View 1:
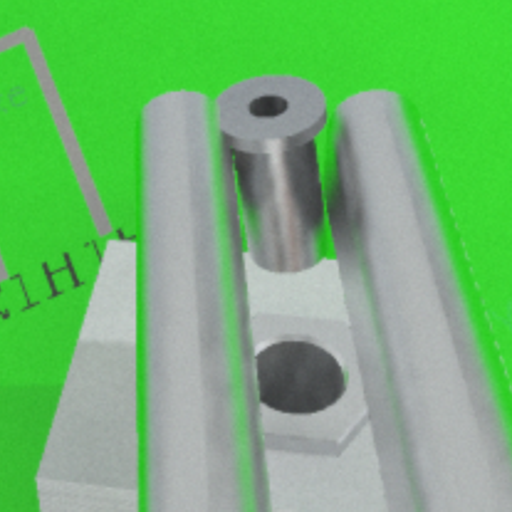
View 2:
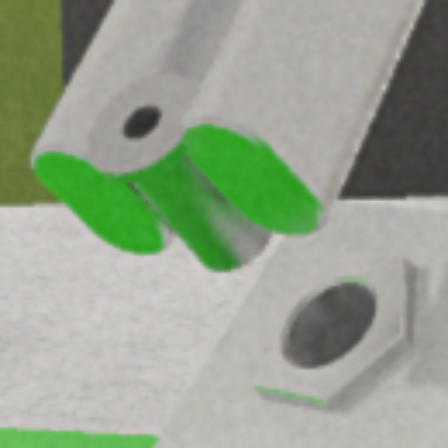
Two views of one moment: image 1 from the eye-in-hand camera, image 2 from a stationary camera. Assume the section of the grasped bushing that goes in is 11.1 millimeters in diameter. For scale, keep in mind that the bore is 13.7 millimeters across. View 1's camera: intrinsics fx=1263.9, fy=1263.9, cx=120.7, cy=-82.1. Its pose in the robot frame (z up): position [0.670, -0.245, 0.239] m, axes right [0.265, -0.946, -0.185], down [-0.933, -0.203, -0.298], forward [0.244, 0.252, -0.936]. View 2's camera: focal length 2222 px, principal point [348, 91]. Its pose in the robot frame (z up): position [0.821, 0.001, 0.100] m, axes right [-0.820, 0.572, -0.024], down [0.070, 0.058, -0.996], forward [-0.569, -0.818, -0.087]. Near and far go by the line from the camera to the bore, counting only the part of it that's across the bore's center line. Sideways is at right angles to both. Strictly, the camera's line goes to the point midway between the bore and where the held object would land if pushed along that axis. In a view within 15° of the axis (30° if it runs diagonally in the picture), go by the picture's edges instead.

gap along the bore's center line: 2.16 cm
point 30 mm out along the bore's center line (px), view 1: [295, 208]
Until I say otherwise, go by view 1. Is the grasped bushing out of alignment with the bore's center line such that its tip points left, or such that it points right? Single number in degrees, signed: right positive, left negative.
6
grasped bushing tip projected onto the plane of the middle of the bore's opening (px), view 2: [327, 336]
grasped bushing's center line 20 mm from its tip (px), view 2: [155, 138]
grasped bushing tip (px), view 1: [288, 246]
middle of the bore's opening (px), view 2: [328, 321]
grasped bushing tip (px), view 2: [235, 236]
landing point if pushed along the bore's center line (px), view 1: [288, 360]
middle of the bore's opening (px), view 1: [295, 372]
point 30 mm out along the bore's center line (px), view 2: [200, 180]
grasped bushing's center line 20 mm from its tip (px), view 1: [271, 126]
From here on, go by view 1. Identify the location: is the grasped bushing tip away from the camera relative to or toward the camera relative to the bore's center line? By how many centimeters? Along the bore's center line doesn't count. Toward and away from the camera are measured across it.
away, 0.22 cm
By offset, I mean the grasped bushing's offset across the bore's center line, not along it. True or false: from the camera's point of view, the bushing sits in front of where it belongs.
False
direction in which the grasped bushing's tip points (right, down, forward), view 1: [0.17, 0.90, 0.41]
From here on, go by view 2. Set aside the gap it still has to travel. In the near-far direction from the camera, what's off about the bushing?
It's too near the camera.
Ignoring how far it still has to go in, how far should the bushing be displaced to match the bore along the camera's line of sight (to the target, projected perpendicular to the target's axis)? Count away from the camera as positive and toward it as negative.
+2.0 mm
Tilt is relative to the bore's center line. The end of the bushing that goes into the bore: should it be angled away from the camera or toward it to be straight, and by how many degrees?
Toward the camera, 6°
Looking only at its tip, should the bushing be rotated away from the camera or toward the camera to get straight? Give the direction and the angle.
Toward the camera, 6°
